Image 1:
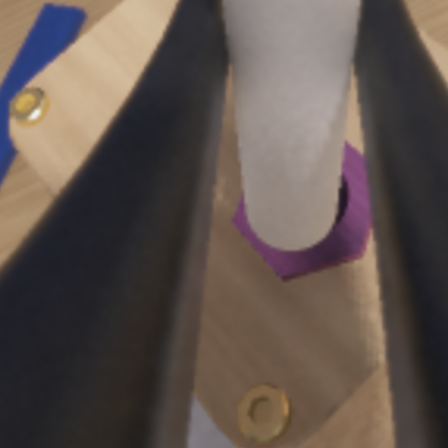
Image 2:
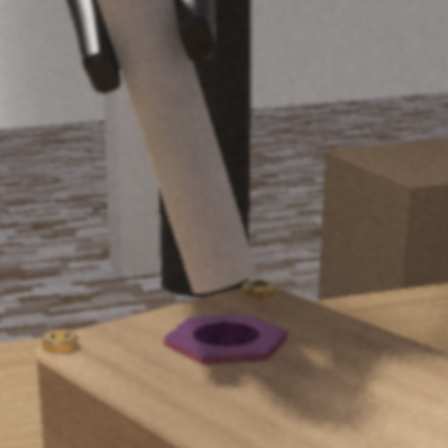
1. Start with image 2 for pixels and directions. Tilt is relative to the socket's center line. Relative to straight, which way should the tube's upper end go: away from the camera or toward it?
Its upper end should go toward the camera.
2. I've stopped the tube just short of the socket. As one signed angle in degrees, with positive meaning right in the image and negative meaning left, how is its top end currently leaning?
-18°
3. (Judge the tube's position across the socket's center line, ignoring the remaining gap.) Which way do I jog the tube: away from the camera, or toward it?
toward
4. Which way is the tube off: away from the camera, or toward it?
away
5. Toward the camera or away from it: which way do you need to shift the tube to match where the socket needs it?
Toward
